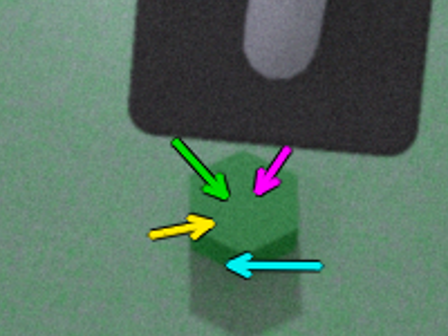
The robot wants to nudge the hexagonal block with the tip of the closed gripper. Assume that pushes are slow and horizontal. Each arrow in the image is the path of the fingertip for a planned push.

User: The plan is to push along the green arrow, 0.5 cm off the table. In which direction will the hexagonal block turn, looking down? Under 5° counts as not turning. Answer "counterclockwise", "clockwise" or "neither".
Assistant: neither
